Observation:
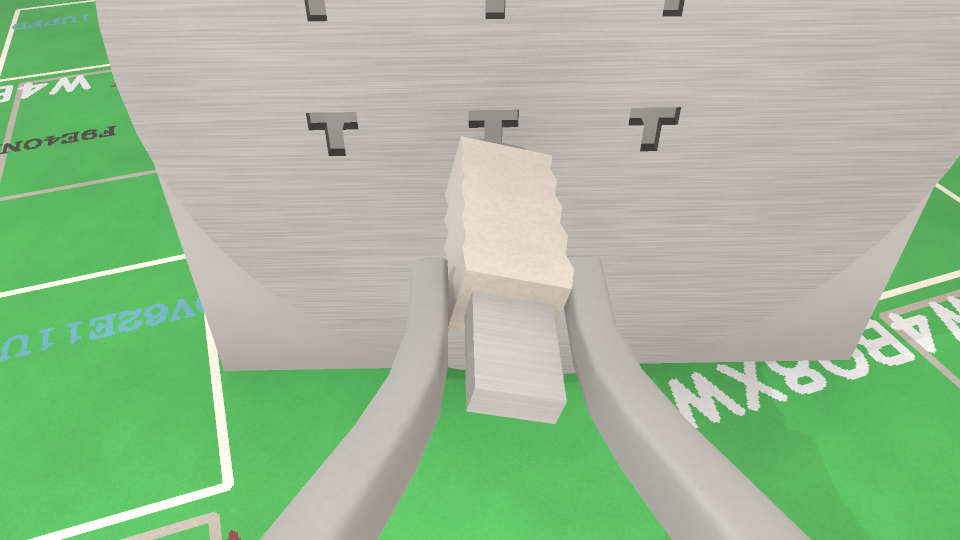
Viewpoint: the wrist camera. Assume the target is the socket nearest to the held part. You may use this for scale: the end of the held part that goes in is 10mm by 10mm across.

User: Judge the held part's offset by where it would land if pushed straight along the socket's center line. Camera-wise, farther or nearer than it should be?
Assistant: Farther

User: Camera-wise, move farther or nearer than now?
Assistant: Nearer

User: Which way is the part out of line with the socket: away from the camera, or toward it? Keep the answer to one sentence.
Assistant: It is out of line away from the camera.

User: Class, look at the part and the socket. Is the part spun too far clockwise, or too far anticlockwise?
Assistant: clockwise

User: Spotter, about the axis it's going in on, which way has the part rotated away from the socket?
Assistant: Clockwise

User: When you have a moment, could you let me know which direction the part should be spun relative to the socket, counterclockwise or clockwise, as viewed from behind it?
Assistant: Counterclockwise
